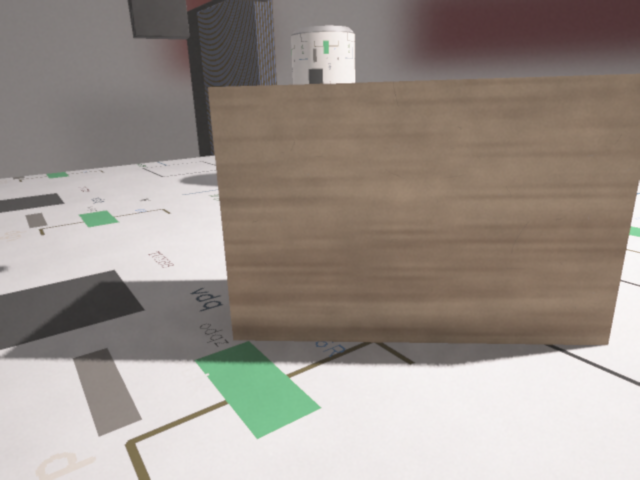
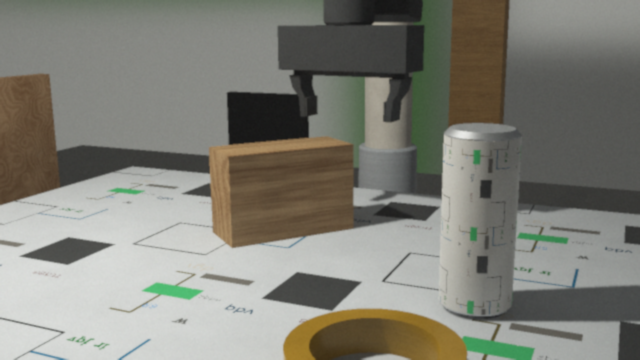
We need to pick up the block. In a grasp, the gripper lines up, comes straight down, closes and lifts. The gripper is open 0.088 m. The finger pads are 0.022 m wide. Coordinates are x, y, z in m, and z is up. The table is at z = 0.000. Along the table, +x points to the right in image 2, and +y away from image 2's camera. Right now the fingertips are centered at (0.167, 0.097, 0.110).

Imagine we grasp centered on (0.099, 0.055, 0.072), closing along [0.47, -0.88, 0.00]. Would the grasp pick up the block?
Yes.
